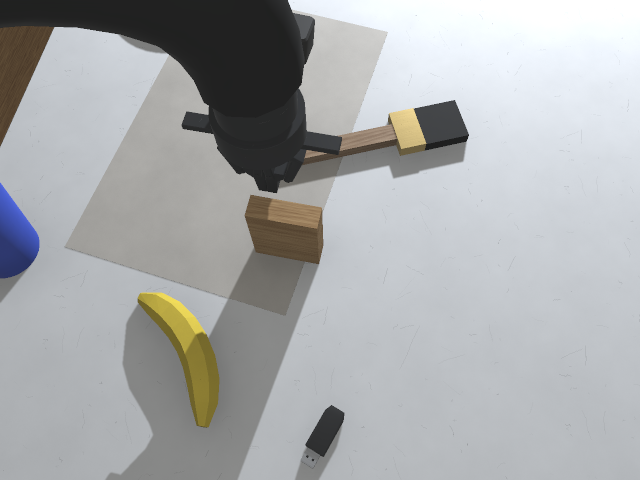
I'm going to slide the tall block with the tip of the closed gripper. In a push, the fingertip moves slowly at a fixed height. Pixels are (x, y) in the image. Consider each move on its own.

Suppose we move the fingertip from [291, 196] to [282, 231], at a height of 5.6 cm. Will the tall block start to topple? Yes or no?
Yes

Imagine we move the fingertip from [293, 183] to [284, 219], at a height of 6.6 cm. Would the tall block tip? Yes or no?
Yes

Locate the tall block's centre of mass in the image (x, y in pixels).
[286, 231]

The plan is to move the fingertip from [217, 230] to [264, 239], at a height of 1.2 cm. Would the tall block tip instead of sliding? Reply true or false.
false

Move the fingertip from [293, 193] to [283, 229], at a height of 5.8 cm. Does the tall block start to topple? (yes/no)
yes

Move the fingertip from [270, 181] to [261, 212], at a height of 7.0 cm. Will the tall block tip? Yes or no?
Yes
